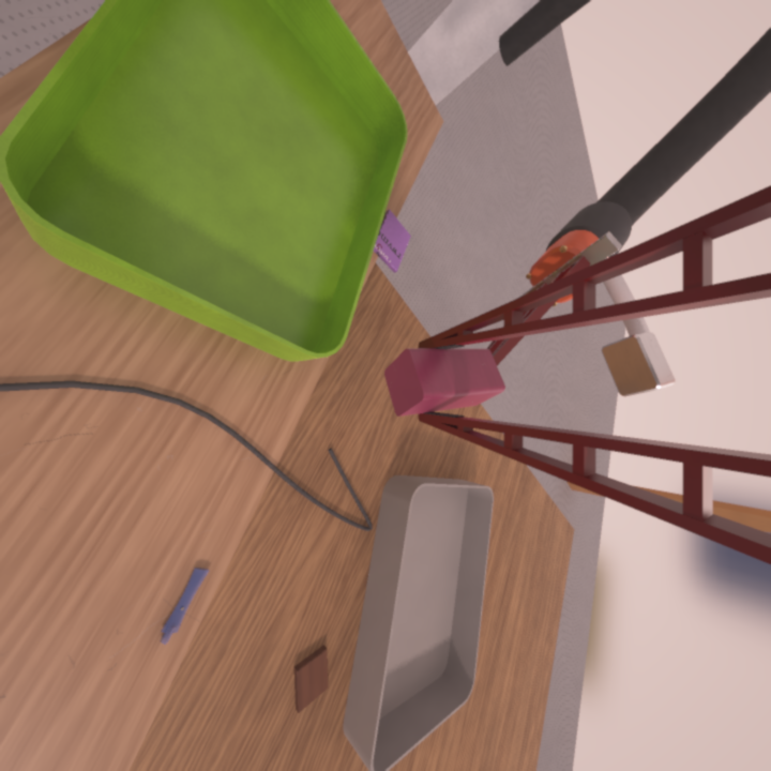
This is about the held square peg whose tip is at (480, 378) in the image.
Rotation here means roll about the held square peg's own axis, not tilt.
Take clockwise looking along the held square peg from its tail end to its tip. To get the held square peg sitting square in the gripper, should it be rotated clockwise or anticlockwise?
clockwise
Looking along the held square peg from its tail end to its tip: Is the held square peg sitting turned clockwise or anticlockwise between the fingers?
anticlockwise
